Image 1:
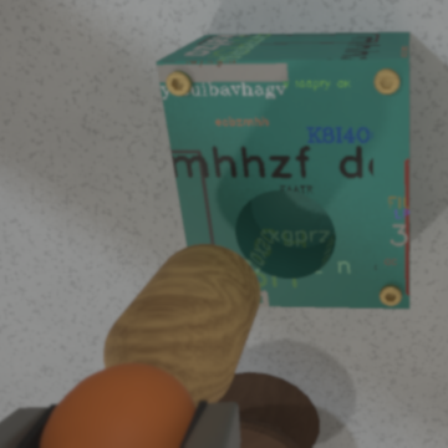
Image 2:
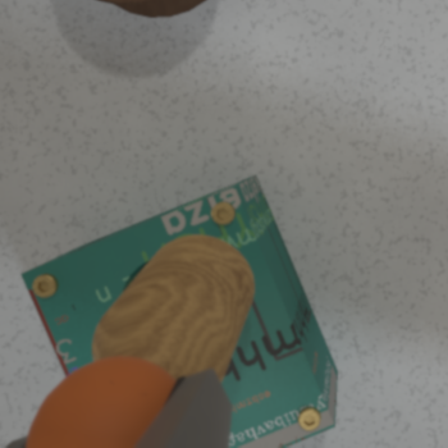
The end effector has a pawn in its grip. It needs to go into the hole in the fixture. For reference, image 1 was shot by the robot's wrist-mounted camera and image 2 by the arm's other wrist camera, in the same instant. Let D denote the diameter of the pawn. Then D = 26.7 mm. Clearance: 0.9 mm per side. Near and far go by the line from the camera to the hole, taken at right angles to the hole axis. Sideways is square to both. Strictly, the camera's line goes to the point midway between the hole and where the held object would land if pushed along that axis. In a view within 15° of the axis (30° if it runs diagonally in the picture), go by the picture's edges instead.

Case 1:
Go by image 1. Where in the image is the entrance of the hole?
(285, 235)
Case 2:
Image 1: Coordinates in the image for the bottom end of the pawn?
(208, 292)
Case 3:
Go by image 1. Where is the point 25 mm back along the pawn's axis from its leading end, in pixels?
(177, 346)
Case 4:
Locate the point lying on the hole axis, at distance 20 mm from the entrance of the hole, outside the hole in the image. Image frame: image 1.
(268, 276)
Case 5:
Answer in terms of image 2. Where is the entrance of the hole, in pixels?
(171, 305)
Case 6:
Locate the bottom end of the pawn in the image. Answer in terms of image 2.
(200, 284)
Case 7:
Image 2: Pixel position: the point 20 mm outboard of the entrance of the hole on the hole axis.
(147, 331)
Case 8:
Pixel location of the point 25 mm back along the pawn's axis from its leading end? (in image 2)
(168, 339)
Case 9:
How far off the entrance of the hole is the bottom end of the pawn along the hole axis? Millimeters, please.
19.2 mm
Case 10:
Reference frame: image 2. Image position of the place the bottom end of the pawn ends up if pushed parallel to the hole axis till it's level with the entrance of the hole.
(218, 265)
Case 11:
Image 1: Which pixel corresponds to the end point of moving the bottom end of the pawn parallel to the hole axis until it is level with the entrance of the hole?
(230, 252)
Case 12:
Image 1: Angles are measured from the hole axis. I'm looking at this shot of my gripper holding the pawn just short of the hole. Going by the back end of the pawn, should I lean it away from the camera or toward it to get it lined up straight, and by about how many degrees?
Away from the camera, 10°
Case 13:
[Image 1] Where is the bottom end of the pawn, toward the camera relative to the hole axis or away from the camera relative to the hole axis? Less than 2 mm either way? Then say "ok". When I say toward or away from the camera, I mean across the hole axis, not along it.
away
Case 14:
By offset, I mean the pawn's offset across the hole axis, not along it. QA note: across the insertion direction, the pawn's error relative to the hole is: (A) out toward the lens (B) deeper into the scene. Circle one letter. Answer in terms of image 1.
B
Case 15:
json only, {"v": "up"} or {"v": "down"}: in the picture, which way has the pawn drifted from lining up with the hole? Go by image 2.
{"v": "up"}
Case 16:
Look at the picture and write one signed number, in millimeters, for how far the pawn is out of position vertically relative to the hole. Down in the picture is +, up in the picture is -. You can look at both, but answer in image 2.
-11.2 mm
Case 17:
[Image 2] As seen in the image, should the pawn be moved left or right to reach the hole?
Left
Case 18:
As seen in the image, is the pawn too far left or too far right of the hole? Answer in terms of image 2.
Too far right
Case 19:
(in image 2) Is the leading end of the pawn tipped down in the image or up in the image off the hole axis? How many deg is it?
10° up
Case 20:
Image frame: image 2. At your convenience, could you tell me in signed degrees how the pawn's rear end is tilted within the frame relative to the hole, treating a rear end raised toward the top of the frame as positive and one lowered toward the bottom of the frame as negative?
-10°
